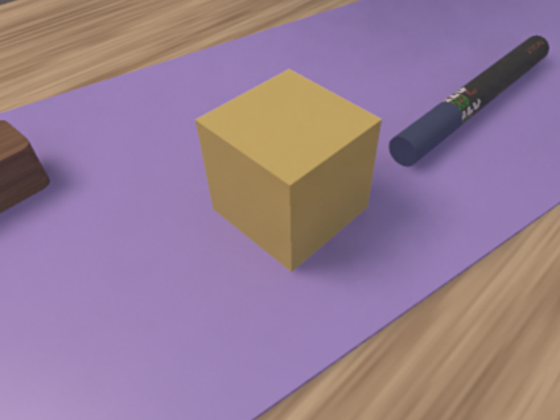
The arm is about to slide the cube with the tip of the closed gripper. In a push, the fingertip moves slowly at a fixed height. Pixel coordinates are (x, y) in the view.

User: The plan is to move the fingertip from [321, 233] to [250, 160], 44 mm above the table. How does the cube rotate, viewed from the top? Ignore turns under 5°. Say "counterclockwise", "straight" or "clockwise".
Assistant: clockwise
